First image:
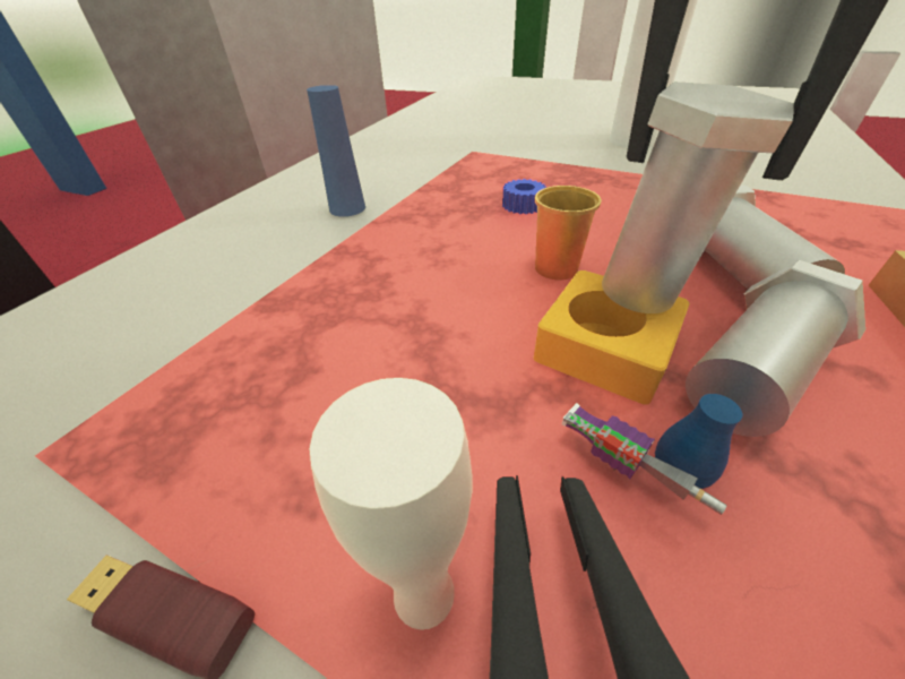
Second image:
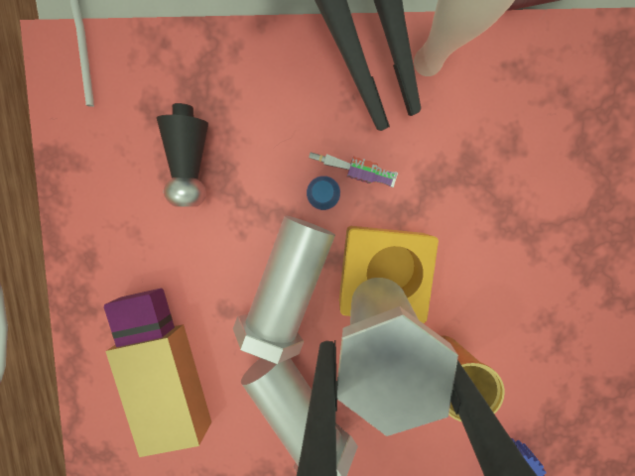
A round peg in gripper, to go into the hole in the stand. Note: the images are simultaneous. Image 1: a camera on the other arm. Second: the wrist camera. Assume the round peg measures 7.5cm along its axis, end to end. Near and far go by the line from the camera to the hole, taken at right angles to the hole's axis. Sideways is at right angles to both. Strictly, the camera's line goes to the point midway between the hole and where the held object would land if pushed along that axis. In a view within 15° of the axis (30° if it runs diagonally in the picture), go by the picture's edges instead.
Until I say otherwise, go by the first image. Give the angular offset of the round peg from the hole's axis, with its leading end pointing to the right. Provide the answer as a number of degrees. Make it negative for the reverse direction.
-5

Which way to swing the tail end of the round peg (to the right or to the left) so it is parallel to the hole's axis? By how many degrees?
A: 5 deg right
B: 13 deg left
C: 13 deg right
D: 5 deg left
D

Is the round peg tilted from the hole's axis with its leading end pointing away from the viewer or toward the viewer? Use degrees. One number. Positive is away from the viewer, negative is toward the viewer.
1

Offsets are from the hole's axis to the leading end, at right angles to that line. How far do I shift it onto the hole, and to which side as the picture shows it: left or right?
9.4 mm to the left

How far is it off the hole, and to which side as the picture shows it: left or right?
9.4 mm to the right

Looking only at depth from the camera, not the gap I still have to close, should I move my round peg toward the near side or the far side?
Toward the near side.

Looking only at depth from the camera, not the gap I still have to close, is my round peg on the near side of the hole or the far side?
It's on the far side.
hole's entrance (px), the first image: (606, 312)
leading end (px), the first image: (637, 290)
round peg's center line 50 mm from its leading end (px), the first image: (689, 178)
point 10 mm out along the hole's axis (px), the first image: (612, 292)
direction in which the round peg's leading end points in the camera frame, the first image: [-0.05, 0.71, 0.70]
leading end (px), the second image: (379, 304)
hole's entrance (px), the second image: (394, 273)
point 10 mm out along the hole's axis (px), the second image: (398, 278)
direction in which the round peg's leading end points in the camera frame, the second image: [0.13, -0.11, 0.99]
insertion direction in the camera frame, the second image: [0.04, -0.11, 0.99]
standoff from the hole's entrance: 3.2 mm
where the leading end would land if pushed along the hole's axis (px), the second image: (378, 302)
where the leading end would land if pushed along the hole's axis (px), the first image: (635, 296)
